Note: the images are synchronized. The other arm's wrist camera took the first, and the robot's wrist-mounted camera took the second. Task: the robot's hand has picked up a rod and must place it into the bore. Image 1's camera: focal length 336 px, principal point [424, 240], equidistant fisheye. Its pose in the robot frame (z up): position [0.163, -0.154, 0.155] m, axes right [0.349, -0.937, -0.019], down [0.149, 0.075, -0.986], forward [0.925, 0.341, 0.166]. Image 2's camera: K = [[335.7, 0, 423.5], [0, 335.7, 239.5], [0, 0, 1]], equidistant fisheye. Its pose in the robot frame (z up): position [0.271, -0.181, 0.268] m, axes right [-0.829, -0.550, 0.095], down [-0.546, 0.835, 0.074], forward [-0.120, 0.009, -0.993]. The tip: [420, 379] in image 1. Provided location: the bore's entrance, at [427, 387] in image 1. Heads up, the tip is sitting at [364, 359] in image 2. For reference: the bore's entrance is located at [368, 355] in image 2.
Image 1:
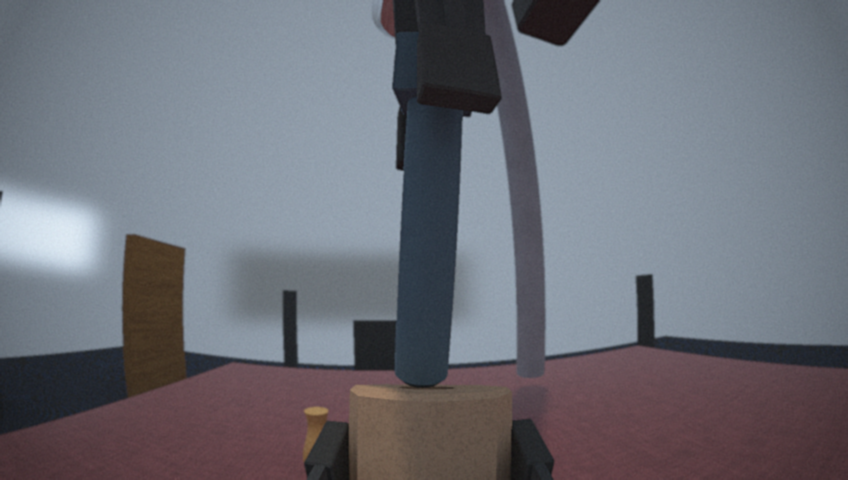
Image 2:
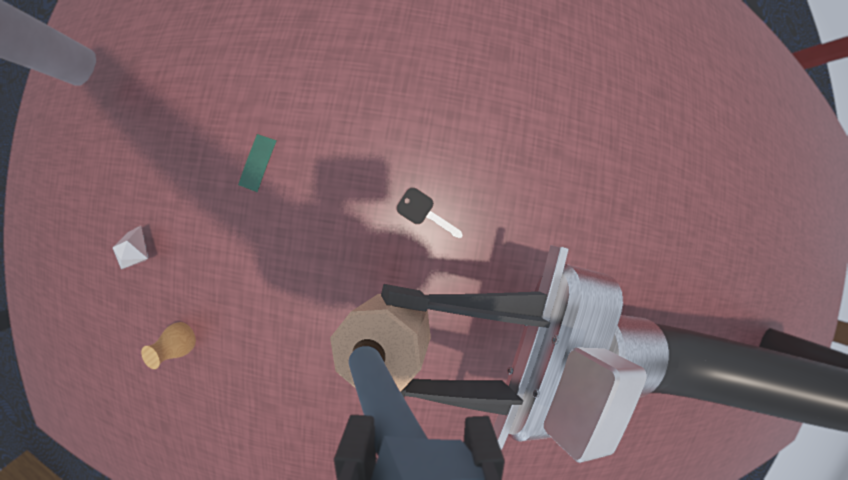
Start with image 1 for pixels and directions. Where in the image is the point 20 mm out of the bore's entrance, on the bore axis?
[428, 315]
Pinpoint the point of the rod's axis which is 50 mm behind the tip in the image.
[431, 191]
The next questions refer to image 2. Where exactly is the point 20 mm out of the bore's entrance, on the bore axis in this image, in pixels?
[355, 371]
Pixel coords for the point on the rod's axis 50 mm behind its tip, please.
[390, 421]
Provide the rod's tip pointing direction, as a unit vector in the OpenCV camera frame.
[-0.32, -0.05, 0.95]
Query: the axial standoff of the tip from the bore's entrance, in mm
2 mm
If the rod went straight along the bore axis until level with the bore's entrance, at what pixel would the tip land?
[365, 358]
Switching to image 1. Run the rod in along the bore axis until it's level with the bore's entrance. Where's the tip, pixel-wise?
[420, 387]
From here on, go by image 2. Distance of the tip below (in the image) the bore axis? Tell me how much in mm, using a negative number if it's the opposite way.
1
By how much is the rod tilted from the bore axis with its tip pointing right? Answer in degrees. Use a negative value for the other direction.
-24
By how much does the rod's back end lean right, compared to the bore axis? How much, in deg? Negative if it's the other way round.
24
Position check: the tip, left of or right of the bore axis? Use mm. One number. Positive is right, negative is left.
-2
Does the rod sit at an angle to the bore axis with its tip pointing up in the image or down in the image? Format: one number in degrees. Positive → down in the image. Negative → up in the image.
-3
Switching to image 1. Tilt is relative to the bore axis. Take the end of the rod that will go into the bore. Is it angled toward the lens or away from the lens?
Away from the lens
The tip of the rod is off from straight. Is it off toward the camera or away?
away
